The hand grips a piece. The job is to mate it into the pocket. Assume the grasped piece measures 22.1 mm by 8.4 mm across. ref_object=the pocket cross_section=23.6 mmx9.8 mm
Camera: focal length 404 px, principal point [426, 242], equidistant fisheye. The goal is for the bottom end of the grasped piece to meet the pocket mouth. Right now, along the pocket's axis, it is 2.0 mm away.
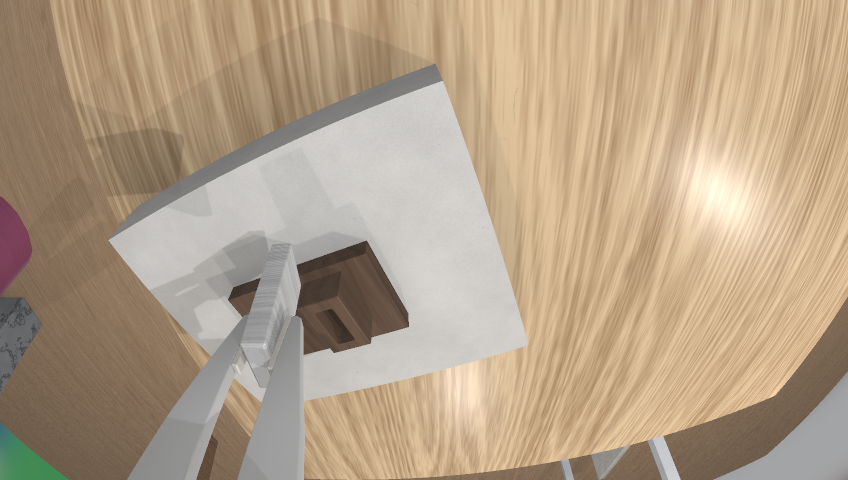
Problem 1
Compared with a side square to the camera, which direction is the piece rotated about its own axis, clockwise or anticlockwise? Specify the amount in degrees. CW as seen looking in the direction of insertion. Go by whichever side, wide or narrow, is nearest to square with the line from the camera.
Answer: anticlockwise, 24 degrees
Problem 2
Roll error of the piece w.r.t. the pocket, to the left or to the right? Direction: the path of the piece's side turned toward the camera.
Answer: right
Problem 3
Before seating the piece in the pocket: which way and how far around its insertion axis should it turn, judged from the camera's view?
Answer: counterclockwise 20°
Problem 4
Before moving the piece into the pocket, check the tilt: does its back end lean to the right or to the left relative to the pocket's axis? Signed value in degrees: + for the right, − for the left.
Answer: +2
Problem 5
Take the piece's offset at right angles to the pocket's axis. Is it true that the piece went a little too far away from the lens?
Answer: No
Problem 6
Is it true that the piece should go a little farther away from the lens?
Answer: Yes
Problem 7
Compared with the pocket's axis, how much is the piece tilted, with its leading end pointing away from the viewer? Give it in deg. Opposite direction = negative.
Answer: +3
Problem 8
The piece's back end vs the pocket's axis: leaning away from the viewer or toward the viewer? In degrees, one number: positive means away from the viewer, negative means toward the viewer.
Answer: -3
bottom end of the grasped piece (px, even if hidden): [287, 264]
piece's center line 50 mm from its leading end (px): [264, 357]
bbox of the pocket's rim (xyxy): [314, 308, 355, 344]
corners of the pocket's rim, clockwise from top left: [314, 313], [332, 308], [355, 339], [338, 344]
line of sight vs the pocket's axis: 48 degrees
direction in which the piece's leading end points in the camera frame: [-0.11, -0.55, 0.83]
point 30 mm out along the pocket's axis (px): [328, 378]
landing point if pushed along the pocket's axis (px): [288, 261]
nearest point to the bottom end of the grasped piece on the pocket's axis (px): [334, 330]
